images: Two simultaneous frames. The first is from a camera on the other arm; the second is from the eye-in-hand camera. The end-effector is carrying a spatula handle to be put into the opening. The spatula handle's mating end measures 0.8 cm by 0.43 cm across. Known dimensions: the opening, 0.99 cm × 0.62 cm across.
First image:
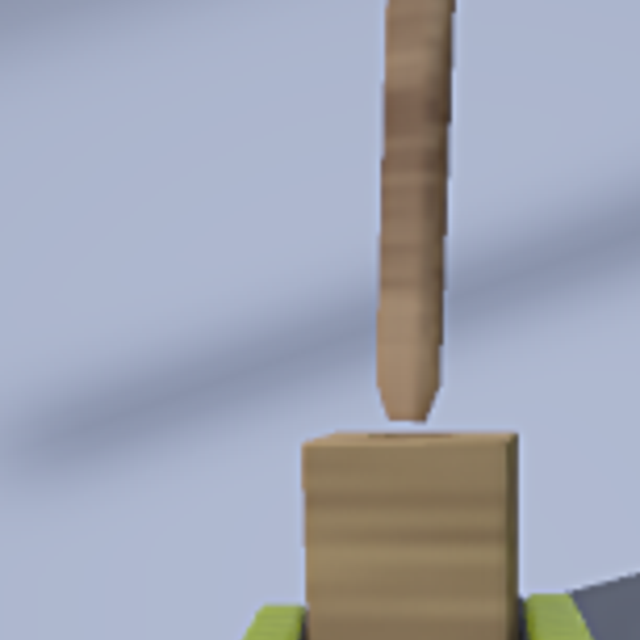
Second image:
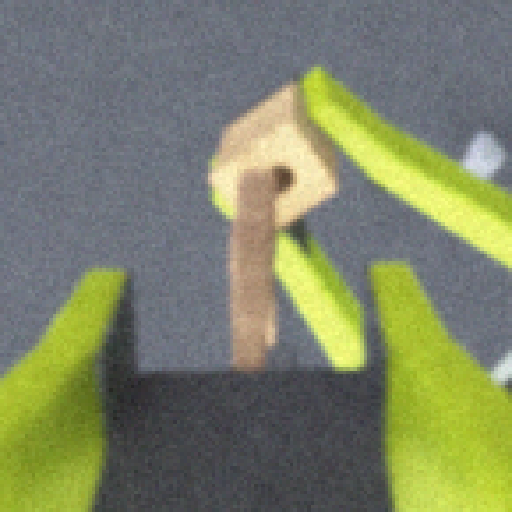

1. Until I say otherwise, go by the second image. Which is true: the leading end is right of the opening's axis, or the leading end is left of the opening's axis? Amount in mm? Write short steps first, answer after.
Leading end at (257, 174), opening at (273, 183)
Gap along the axis ≈ 1.4 mm
Pushed straight in, it lands at (257, 172)
Its miss has a component of 17.5 px left
Scale that way ≈ 4.87 px/mm
Offset = 17.5 / 4.87 = 3.6 mm
Final answer: 3.6 mm left

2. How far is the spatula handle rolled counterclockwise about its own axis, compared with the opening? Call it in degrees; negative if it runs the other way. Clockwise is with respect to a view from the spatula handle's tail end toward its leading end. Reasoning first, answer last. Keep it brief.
Across its leading end, its midline runs from (245, 175) to (269, 174)
Matched to the opening, that would run from (248, 181) to (266, 168)
So it's rolled about 34° clockwise
Final answer: -34

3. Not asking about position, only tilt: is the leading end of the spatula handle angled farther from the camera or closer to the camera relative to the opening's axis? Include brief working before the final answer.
If it were straight, the spatula handle would be seen about 18° from end-on
It's seen about 16° from end-on
Its tail end leans 18 - 16 = 2° closer to the camera, so its leading end points farther from the camera
Final answer: Farther

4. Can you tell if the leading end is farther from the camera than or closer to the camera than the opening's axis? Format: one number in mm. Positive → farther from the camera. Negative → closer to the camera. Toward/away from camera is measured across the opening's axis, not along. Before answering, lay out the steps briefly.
The second image: leading end at (257, 174), opening at (273, 183)
The first image: leading end at (406, 420), opening at (413, 435)
Let g be the gap along the axis, d the offset away from the second image's camera, and s the offset to the right in the second image
s ≈ -3.6 mm
In the second image it looks -1.3 mm out along the axis: 0.32 g + 0.95 d + 0.02 s = -1.3
In the first image it looks 1.6 mm out along the axis: 1.0 g - 0.04 d - 0.05 s = 1.6
Solving: g = 1.4 mm, d = -1.7 mm
Final answer: -1.7

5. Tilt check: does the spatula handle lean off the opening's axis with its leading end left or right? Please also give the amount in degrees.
2° left

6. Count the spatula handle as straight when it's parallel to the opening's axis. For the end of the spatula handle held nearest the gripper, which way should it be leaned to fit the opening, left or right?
left
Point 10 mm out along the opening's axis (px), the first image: (411, 338)
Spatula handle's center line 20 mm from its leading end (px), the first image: (412, 228)
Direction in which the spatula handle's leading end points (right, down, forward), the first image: [-0.04, 0.98, 0.20]
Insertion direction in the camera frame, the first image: [0.02, 0.98, 0.19]
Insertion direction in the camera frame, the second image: [0.05, -0.37, 0.93]
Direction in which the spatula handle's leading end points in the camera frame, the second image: [0.00, -0.34, 0.94]
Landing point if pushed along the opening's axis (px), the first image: (406, 433)
